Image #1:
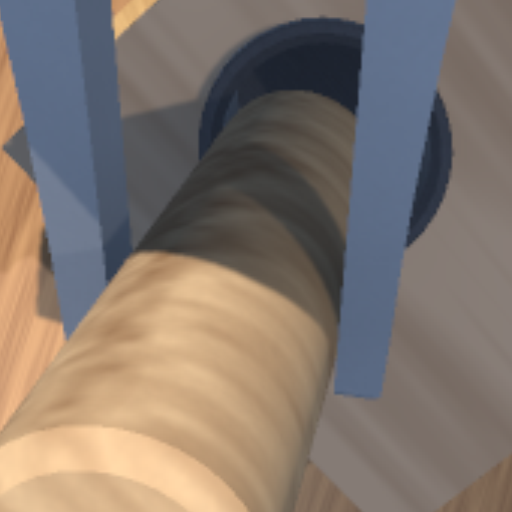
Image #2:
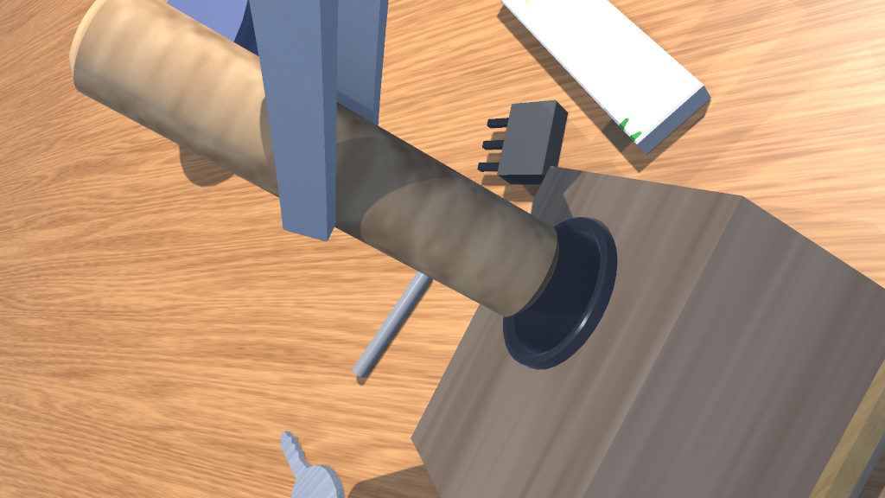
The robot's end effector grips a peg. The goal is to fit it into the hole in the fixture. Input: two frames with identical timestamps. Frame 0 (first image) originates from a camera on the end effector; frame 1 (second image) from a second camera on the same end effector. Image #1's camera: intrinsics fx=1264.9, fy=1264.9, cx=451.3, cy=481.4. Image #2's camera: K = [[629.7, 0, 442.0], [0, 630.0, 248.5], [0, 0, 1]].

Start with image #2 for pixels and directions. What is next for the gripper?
Tilt the peg's back end 2° toward the bottom of the picture and 8° nearer to the camera, pivoting on its tip. Move the peg 4 mm nearer to the camera. Then guide it straight in.
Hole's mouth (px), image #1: [326, 154]
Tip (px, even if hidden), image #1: [300, 171]
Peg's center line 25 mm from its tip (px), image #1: [268, 237]
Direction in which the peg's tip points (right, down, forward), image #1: [0.03, -0.50, 0.87]
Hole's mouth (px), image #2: [549, 288]
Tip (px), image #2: [534, 275]
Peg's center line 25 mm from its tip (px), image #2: [429, 217]
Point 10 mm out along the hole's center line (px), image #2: [509, 268]
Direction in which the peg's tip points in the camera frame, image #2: [0.86, 0.47, 0.22]
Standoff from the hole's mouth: 2 mm
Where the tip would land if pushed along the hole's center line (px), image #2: [543, 279]
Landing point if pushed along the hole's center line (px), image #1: [300, 166]
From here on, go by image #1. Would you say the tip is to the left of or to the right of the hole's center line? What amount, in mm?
Left, 3 mm
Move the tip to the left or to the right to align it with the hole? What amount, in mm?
Right, 3 mm
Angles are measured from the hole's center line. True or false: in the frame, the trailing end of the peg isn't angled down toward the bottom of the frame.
False
